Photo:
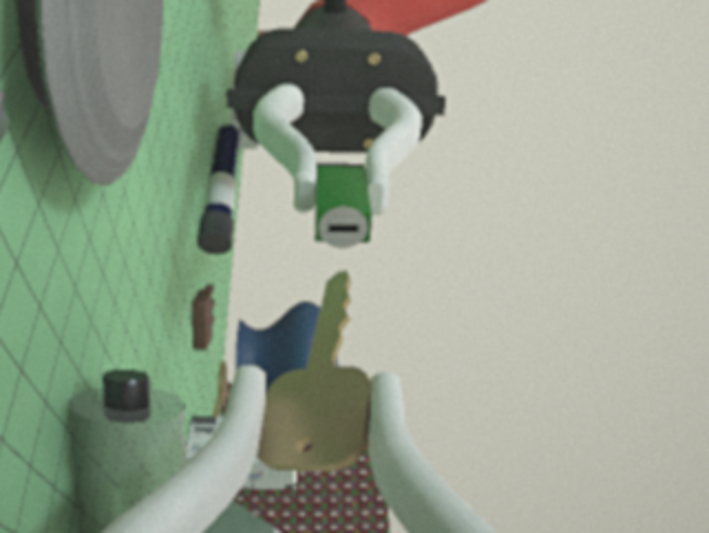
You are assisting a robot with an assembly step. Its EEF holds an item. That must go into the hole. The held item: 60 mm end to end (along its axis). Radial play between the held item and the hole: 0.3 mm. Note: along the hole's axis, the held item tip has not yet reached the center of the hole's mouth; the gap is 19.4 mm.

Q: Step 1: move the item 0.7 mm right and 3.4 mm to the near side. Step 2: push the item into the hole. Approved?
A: Not yet. Tilt the item's back end 11° right and 15° to the near side, pivoting on its tip. Turn it 25° clockwise, as seen from its back end. Then make that move, and guide it straight in.
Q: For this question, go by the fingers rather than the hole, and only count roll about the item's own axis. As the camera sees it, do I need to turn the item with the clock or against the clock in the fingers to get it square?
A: with
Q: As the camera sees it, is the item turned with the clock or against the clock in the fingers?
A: against
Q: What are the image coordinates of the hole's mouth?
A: [343, 228]
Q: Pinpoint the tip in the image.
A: [343, 273]
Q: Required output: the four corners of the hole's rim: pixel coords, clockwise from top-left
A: [328, 223], [359, 224], [358, 232], [327, 231]
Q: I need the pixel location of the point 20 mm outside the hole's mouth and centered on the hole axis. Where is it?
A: [345, 264]
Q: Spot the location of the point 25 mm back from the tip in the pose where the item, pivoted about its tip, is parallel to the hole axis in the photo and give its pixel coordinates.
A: [347, 329]
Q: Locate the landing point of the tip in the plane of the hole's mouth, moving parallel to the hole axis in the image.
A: [341, 237]
